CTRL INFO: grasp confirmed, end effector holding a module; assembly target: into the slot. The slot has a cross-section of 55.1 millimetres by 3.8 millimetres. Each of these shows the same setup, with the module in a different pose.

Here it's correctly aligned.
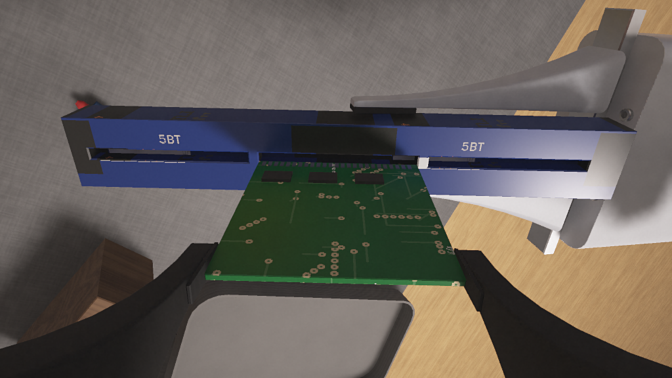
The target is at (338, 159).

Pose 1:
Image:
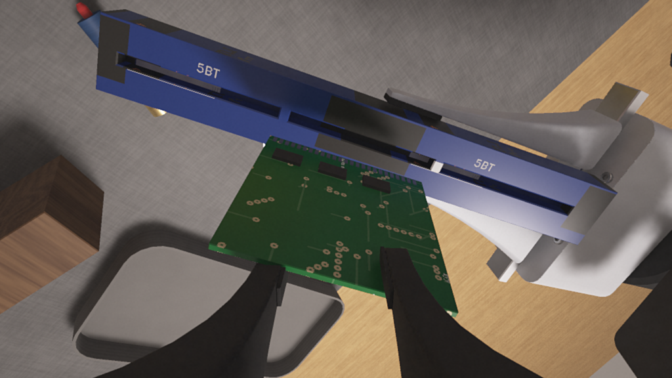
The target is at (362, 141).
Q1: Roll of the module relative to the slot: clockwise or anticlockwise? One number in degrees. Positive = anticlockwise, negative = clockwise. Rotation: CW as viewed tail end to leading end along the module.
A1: 2
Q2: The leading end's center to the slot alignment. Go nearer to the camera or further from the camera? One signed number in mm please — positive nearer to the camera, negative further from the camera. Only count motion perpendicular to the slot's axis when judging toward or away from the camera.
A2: 1.9
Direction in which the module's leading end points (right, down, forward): [0.06, -0.48, 0.87]

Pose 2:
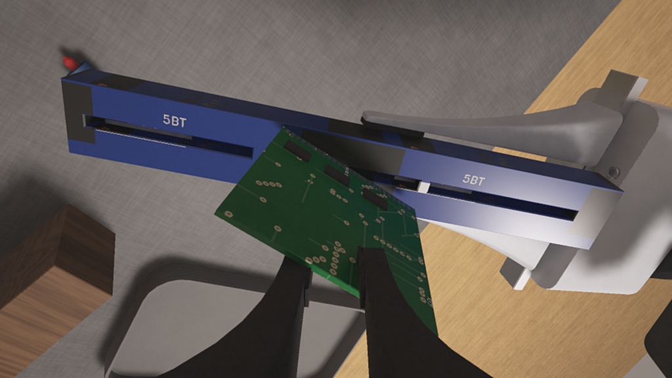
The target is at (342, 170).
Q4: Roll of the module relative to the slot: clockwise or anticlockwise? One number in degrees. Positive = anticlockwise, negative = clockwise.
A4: -20
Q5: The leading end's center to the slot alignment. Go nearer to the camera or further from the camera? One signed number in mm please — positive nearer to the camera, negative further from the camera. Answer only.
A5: -1.1
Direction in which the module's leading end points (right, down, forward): [0.10, -0.41, 0.90]

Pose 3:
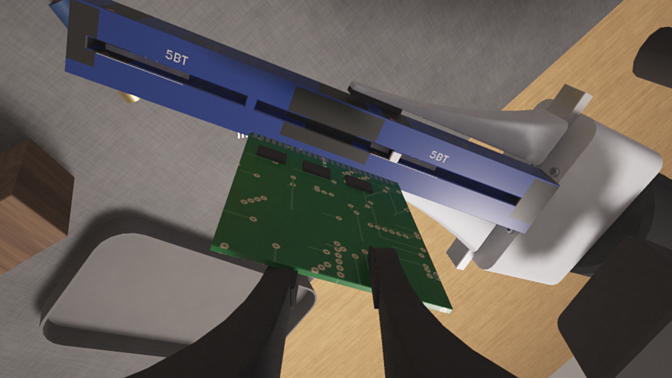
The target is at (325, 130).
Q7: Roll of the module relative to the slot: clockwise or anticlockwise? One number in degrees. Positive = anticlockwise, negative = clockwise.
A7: -1
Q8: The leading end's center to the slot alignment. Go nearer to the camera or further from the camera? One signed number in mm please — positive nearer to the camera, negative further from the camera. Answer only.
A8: 2.8
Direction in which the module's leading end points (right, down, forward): [-0.07, -0.49, 0.87]

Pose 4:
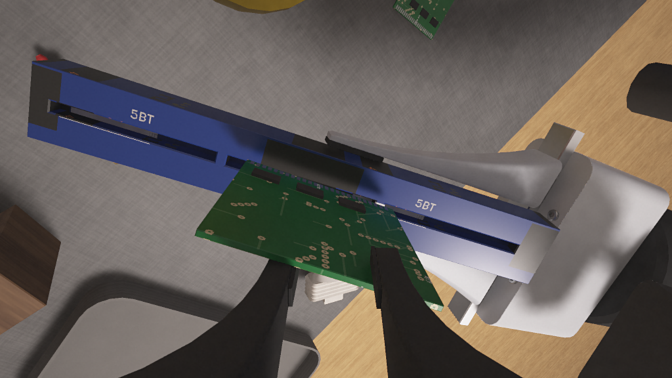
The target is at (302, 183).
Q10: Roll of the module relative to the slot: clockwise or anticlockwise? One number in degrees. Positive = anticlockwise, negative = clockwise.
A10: -2
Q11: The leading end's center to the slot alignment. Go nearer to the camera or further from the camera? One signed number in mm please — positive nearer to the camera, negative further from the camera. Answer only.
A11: -1.5
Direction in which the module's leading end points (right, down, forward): [-0.05, -0.30, 0.95]

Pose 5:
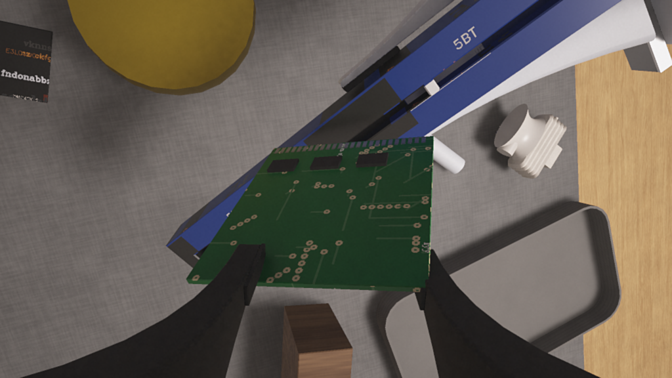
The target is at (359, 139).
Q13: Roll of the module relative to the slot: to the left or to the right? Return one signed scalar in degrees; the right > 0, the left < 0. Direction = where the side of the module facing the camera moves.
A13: 29
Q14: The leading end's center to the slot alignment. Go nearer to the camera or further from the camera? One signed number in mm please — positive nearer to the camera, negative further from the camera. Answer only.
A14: -2.7
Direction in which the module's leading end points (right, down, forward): [0.21, -0.58, 0.78]

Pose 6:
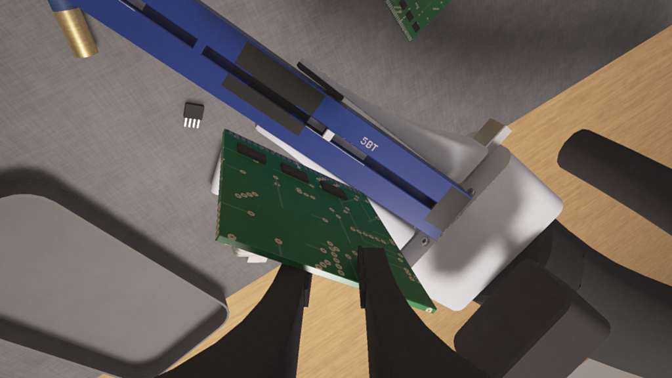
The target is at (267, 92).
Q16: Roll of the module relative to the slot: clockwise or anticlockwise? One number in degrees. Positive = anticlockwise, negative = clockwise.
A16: 5
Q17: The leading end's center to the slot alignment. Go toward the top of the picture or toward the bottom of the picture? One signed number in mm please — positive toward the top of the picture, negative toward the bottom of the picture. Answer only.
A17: 19.7
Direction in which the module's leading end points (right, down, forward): [-0.23, -0.45, 0.86]
